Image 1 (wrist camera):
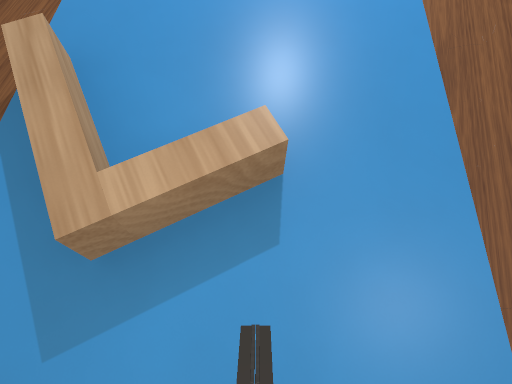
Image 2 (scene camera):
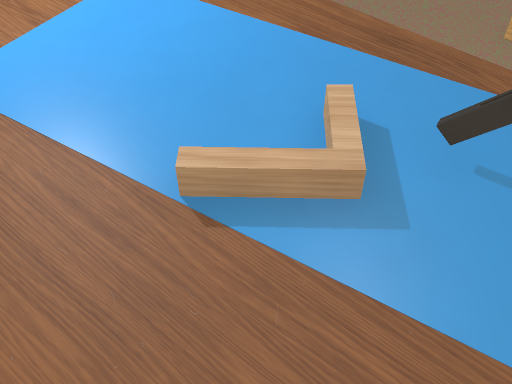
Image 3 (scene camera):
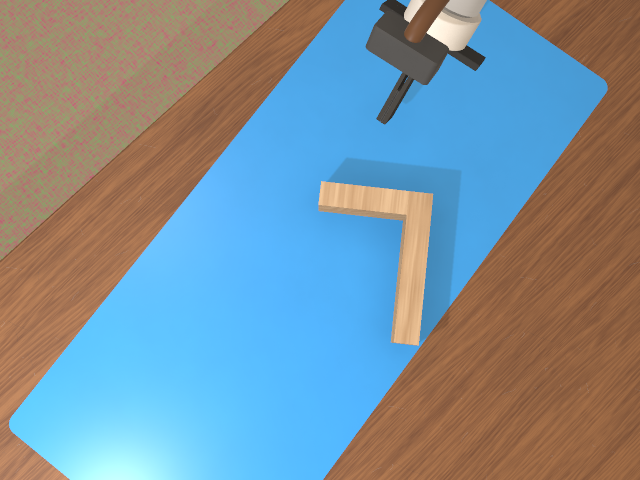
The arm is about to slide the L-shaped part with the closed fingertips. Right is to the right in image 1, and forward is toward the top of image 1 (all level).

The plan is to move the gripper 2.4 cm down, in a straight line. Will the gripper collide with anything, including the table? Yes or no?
Yes

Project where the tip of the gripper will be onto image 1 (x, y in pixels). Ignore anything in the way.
(255, 349)

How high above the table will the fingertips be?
-0.1 cm

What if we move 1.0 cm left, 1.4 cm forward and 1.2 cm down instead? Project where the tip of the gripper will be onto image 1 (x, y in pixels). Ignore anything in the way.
(230, 308)
